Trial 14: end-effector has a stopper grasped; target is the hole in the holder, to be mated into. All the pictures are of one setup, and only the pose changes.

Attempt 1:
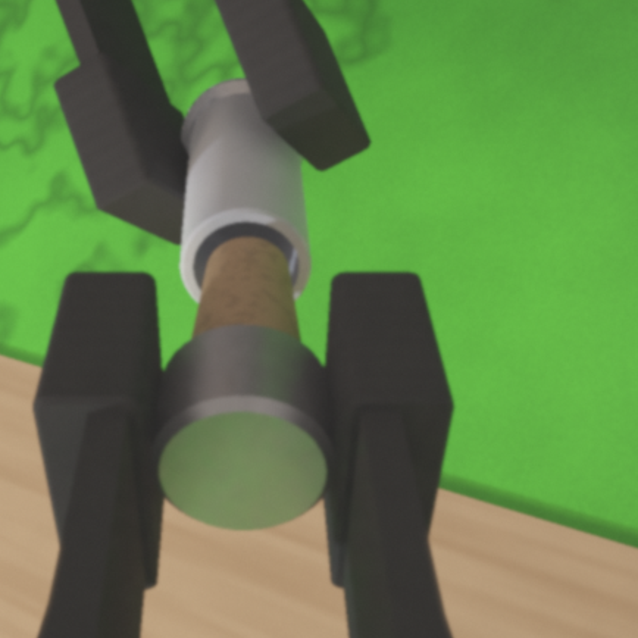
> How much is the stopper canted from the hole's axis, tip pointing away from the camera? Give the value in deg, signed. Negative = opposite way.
0

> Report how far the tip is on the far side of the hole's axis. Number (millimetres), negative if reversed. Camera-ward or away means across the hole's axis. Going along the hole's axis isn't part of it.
0.1

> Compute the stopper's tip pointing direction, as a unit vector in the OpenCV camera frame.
[0.00, -0.64, 0.77]

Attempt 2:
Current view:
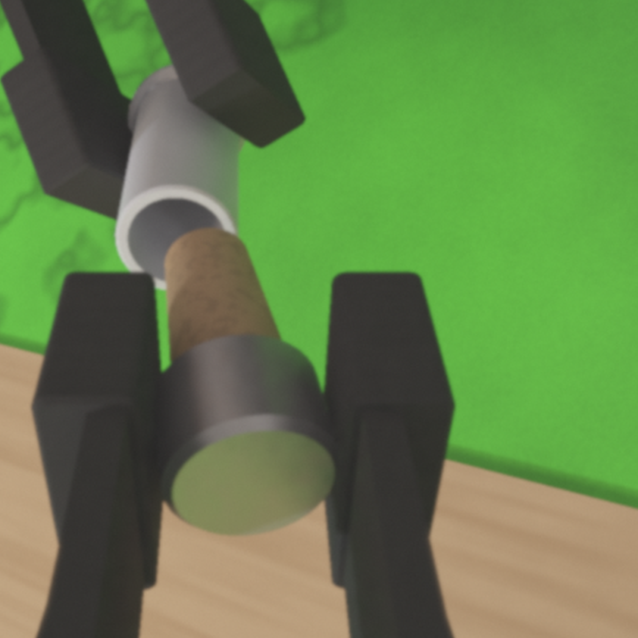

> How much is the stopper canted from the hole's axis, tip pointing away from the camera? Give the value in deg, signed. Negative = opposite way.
-4

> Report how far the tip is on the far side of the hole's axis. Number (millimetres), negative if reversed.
-4.1

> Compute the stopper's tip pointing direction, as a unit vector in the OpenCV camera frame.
[-0.17, -0.71, 0.68]

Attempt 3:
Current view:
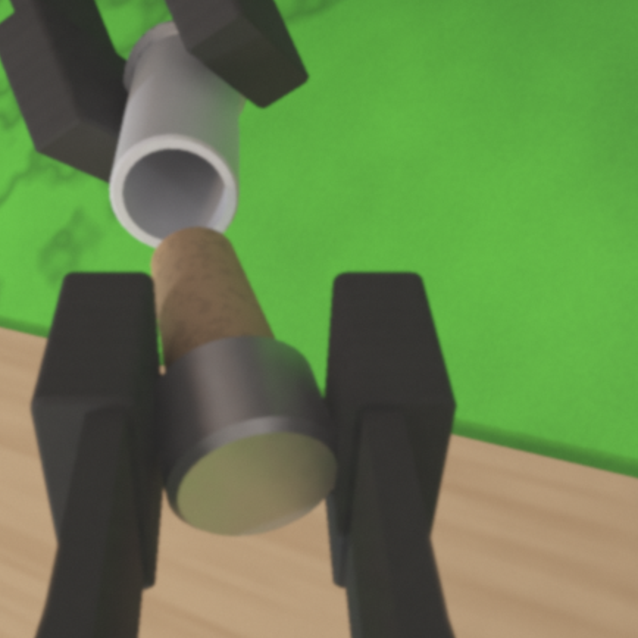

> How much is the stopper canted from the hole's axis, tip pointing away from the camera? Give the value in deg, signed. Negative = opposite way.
-5

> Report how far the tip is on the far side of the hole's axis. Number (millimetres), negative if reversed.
3.1

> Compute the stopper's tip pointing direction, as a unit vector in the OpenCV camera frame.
[-0.23, -0.72, 0.66]

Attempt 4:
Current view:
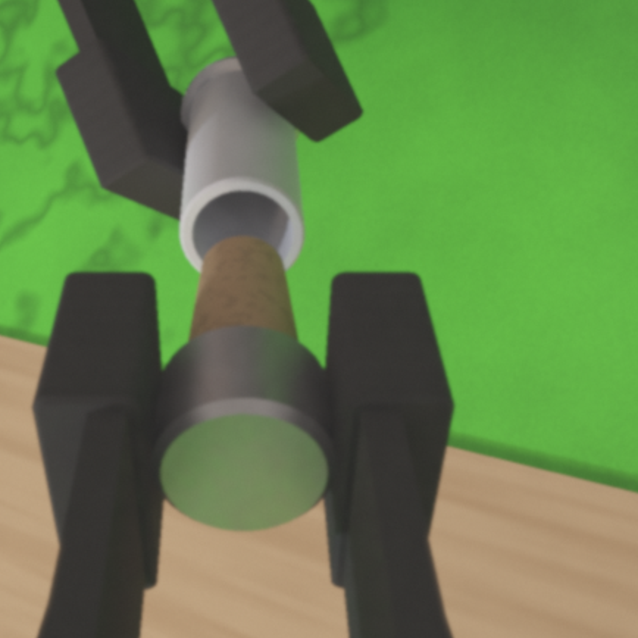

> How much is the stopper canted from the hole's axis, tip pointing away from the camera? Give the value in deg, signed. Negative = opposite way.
0

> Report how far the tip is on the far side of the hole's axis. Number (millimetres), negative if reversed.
0.0

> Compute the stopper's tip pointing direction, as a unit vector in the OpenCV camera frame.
[-0.02, -0.65, 0.76]

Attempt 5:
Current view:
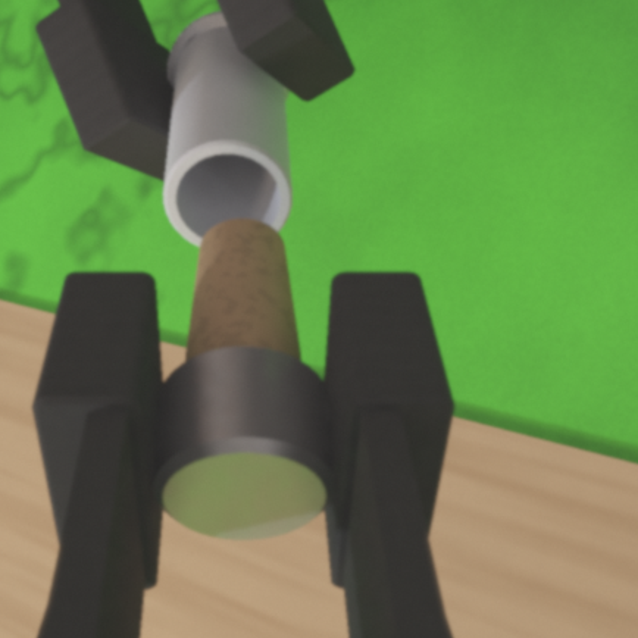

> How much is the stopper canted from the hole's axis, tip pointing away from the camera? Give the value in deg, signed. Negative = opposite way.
-8

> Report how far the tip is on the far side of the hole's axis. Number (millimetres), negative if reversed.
1.3

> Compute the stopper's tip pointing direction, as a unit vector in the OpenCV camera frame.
[-0.02, -0.78, 0.62]

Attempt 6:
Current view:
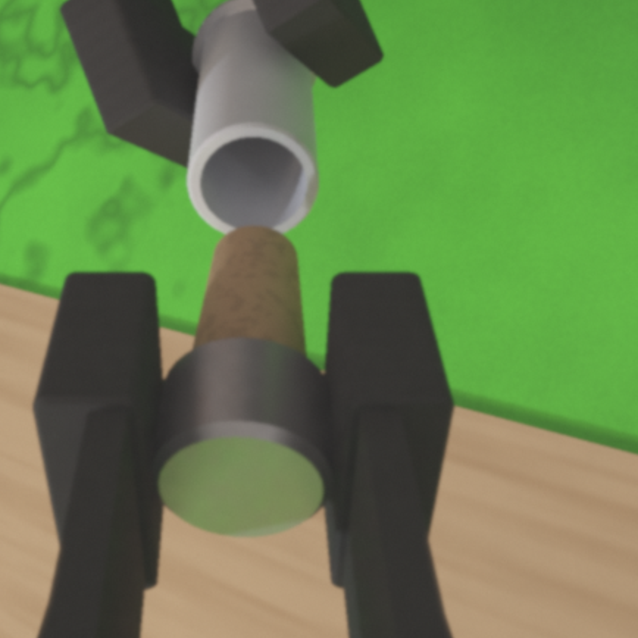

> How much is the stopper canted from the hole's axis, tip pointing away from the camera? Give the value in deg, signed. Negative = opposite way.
-4

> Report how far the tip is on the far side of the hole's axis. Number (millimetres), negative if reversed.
5.5

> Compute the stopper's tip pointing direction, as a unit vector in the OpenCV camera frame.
[0.03, -0.73, 0.68]

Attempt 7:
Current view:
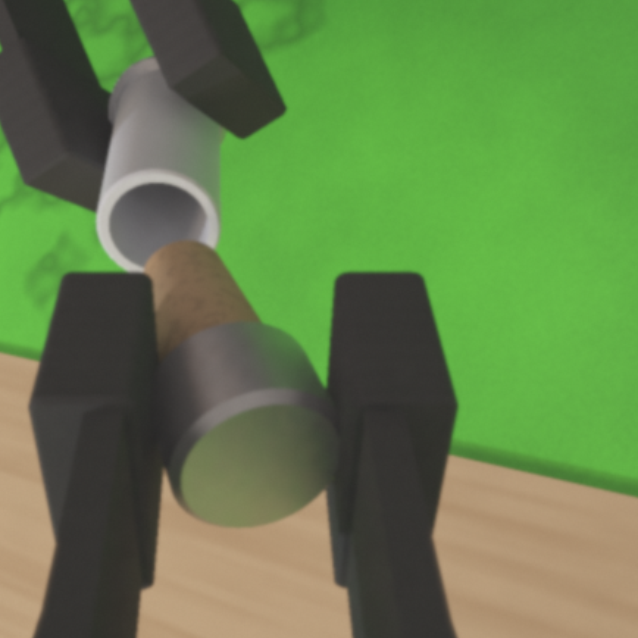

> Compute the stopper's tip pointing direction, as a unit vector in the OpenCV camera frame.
[-0.28, -0.62, 0.74]

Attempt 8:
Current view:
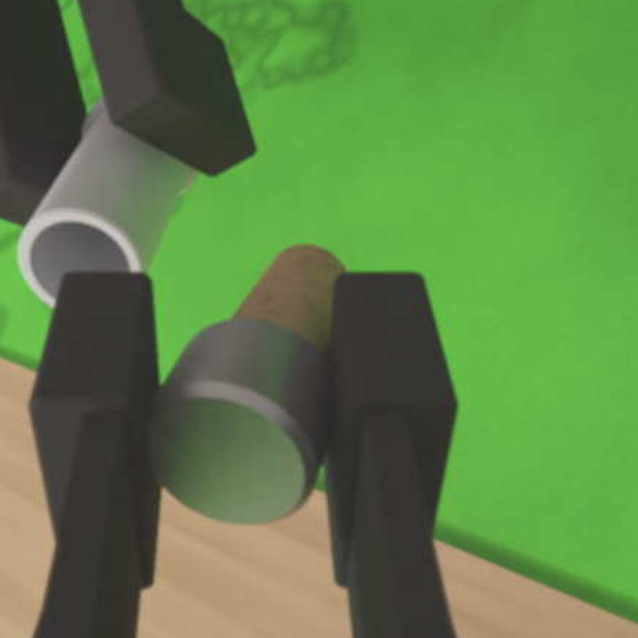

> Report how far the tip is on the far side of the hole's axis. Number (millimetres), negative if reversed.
-10.1

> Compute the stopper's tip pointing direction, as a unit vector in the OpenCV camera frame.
[0.27, -0.59, 0.76]
